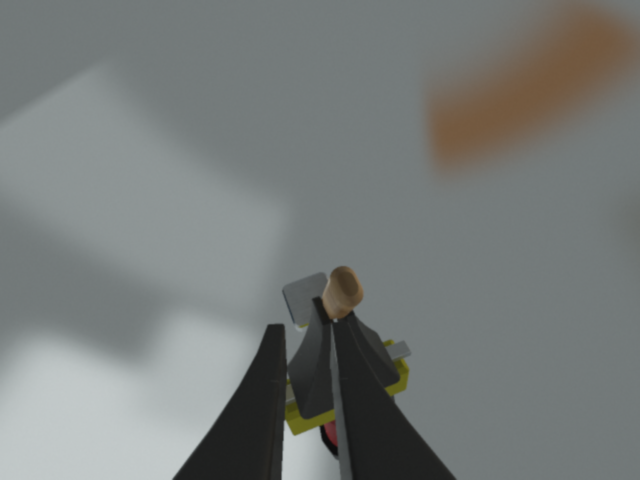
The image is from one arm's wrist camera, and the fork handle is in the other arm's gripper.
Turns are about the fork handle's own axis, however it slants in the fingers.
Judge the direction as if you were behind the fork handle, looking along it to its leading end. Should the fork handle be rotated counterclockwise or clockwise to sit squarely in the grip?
Counterclockwise
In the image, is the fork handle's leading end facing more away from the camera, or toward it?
Toward
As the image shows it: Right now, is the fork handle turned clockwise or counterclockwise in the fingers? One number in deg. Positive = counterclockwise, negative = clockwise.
5
